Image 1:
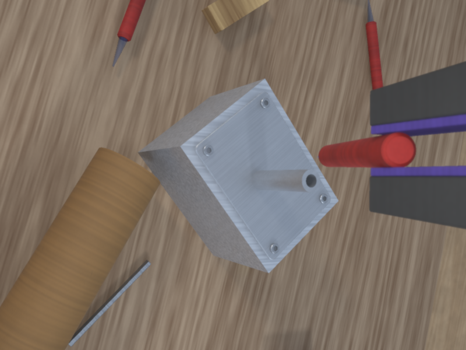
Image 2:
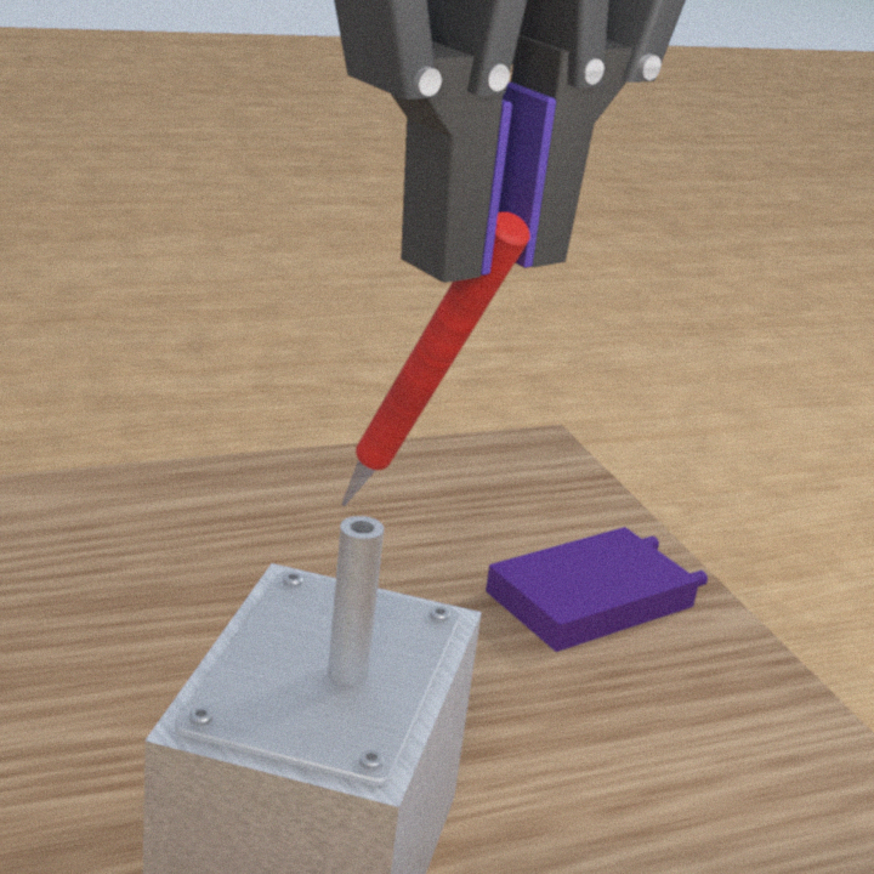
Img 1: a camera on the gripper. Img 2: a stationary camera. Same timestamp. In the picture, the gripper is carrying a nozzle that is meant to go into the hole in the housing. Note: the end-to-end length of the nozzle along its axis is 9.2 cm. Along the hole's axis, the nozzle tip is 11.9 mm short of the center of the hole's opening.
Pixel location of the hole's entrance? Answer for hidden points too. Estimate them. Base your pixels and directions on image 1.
(311, 180)

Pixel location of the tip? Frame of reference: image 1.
(318, 156)

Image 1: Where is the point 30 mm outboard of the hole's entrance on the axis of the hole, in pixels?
(357, 181)

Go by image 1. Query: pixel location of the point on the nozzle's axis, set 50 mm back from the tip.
(351, 154)

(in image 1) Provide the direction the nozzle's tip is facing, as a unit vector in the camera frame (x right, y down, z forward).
[-0.03, -0.03, 1.00]

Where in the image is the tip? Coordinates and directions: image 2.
(343, 504)

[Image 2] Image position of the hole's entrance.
(362, 527)

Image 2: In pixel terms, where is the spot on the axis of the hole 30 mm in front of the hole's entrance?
(372, 417)

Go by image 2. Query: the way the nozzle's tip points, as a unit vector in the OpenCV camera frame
[-0.39, 0.61, 0.69]

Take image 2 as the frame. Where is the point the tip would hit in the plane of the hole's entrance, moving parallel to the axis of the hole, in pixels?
(339, 548)

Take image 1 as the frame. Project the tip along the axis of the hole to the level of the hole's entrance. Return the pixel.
(301, 157)

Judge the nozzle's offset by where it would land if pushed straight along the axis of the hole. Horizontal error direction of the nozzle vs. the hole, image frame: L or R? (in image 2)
L

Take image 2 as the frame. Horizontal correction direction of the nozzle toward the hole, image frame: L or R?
R

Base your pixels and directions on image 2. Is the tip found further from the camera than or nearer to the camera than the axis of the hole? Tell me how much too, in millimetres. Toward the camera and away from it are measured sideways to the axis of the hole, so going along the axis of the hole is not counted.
Nearer, 11 mm

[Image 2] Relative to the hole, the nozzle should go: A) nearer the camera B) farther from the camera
B

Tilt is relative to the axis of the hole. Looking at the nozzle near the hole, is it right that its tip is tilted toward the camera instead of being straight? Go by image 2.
No

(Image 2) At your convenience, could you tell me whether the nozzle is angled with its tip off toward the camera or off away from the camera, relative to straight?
Away

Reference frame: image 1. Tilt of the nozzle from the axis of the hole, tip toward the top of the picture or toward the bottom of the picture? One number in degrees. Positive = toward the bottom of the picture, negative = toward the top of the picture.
-1
